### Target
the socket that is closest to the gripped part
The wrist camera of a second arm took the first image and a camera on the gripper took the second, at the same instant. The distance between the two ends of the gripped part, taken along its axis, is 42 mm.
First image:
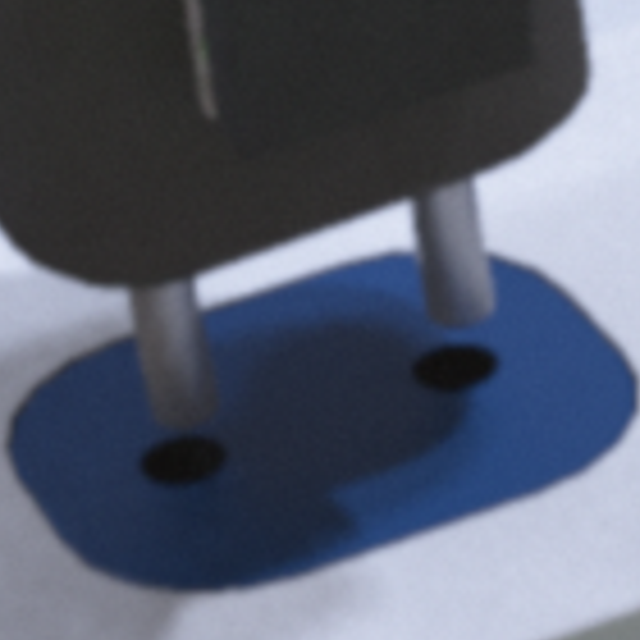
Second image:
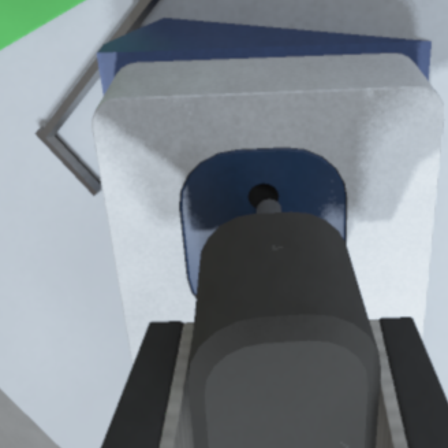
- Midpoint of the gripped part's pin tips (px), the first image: [324, 364]
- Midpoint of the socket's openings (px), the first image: [319, 413]
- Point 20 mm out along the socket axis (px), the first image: [283, 142]
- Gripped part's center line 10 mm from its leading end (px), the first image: [300, 230]
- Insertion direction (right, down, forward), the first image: [0.14, 0.75, 0.65]
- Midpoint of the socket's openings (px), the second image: [265, 239]
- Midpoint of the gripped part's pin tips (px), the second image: [269, 253]
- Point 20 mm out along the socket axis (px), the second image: [268, 312]
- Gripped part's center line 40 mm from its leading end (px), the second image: [286, 433]
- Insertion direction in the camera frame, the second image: [-0.06, -0.42, 0.90]
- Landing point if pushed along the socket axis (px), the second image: [269, 244]
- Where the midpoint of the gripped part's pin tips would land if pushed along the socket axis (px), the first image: [329, 402]
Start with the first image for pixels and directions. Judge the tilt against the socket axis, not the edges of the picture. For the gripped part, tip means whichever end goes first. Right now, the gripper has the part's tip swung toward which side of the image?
Right
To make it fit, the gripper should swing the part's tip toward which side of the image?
Left
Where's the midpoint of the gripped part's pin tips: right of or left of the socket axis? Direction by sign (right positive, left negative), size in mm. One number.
0.7
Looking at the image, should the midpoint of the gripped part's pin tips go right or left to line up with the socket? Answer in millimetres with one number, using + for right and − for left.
-0.7
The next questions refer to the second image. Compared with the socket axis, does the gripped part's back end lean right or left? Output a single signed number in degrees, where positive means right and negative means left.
1
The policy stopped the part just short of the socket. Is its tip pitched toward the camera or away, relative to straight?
Its tip is pitched away from the camera.
